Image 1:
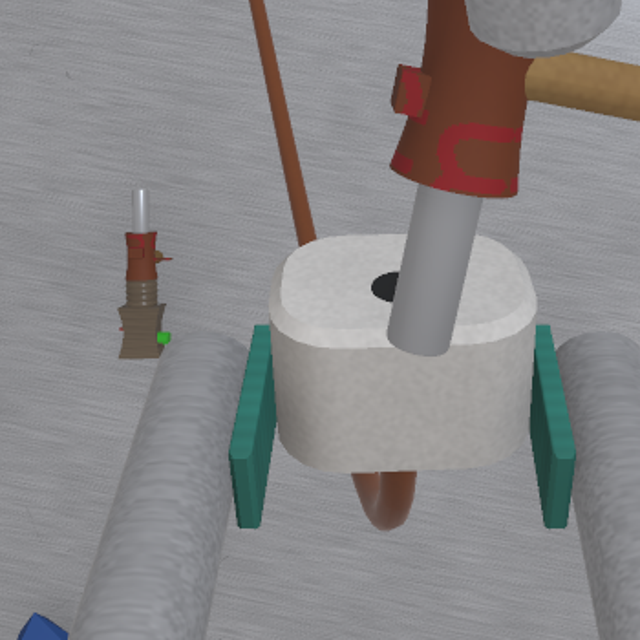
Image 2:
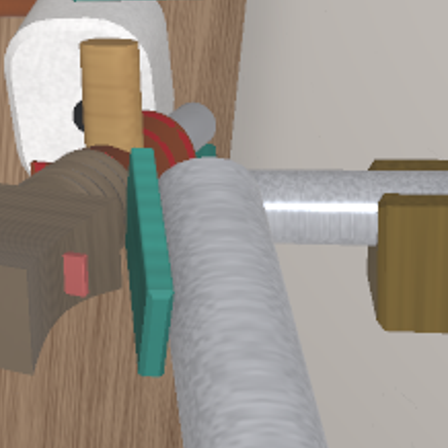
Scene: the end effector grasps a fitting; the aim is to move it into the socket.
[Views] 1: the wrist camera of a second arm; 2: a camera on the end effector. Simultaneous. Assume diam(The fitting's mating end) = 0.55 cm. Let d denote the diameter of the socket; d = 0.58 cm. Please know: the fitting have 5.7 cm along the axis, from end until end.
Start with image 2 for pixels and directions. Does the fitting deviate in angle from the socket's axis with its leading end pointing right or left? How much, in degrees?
17° right
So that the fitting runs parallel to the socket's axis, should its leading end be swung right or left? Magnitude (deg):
17° left
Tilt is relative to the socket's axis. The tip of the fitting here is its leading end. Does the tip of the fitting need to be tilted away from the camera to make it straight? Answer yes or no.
no
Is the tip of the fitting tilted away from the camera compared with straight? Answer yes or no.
yes
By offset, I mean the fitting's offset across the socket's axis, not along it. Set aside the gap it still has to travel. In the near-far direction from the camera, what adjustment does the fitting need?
Move it farther from the camera.
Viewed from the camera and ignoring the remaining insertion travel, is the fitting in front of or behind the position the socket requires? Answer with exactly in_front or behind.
in_front
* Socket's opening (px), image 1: (399, 286)
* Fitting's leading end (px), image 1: (417, 342)
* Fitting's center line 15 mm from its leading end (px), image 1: (454, 175)
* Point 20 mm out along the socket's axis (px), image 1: (398, 102)
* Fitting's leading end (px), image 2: (195, 123)
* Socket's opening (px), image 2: (93, 117)
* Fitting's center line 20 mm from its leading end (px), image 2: (133, 170)
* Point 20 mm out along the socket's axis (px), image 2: (60, 197)
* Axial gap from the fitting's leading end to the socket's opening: 3.4 mm
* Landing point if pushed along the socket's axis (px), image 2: (198, 110)
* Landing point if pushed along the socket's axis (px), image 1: (417, 375)
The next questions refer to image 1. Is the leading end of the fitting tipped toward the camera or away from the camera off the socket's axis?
Toward
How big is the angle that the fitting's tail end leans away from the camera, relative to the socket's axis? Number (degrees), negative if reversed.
14
